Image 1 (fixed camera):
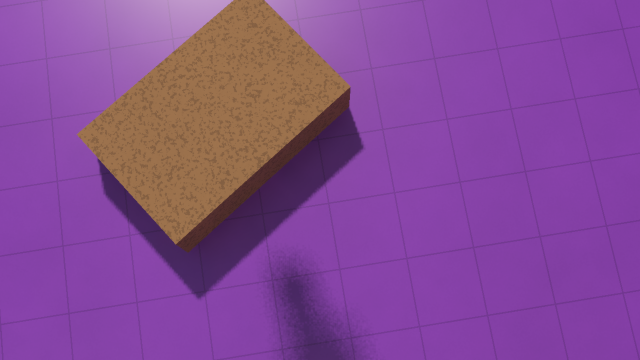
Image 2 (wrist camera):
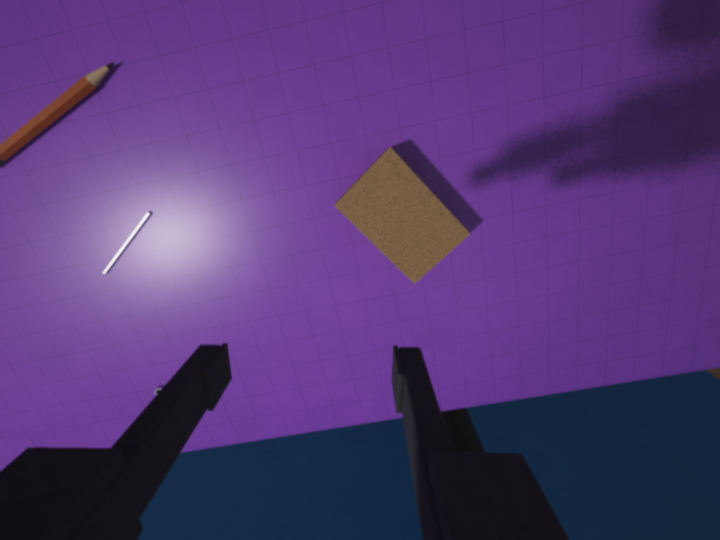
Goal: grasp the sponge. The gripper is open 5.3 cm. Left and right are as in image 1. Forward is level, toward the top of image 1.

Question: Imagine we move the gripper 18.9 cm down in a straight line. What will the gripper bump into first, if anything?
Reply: The sponge
